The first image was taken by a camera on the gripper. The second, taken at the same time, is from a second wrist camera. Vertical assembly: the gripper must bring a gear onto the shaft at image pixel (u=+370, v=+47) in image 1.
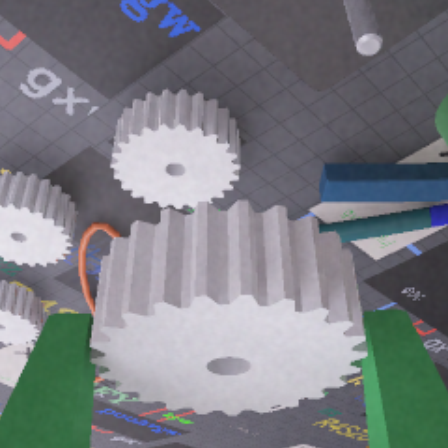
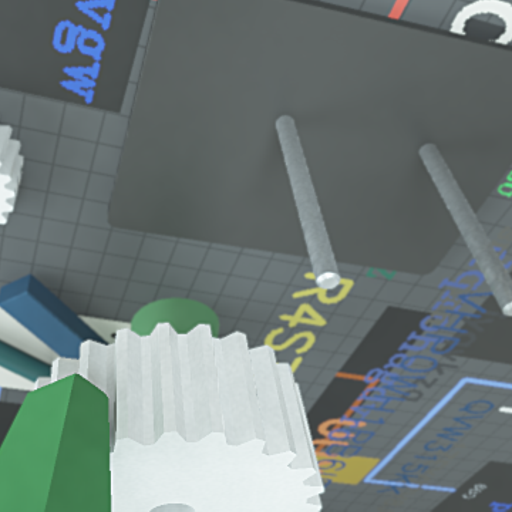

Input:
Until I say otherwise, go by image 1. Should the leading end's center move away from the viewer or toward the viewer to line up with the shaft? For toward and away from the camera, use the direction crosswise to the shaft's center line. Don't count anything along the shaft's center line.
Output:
toward

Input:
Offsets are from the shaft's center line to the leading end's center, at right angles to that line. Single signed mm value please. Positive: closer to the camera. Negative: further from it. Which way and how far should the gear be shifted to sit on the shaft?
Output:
22.0

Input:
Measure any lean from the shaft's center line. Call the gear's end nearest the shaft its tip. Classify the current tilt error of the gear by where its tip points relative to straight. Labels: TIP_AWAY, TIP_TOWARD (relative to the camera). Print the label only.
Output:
TIP_AWAY

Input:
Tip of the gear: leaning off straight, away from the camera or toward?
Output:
Away

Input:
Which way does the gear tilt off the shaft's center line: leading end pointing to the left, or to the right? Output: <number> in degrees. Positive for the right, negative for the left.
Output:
0
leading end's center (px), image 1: [227, 281]
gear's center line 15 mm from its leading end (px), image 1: [228, 350]
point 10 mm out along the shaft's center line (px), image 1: [379, 79]
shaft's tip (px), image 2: [329, 283]
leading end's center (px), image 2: [165, 409]
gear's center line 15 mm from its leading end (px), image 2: [170, 493]
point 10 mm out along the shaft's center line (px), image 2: [338, 317]
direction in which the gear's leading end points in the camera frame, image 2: [-0.07, -0.61, 0.79]
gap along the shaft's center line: 37.0 mm
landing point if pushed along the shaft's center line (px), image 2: [163, 258]
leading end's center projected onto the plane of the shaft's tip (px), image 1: [226, 141]
